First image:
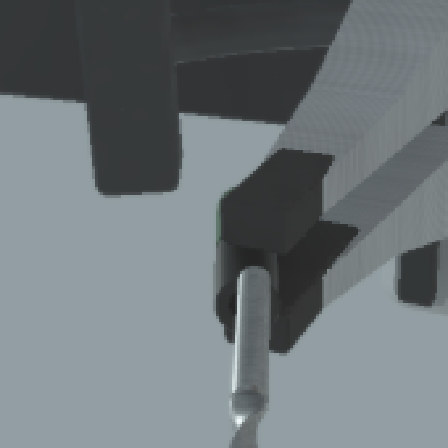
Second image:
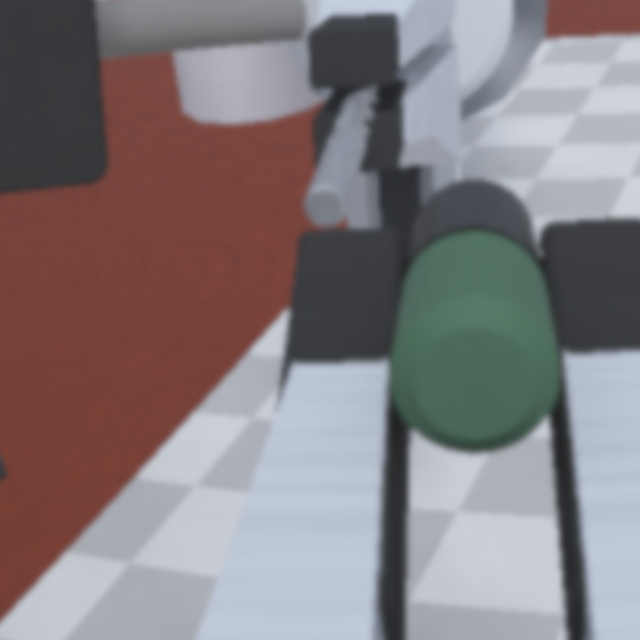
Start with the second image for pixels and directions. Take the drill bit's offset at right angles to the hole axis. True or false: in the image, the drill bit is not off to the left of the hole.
False
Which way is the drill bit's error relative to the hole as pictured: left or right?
Left
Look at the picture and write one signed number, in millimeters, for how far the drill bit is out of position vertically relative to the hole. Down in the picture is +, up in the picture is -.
+1.6 mm
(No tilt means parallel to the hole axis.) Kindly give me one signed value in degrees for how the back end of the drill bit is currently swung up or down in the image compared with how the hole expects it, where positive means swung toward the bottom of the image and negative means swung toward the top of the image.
-2°
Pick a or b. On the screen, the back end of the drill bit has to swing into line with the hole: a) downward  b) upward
a
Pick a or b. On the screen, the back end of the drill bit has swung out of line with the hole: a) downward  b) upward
b
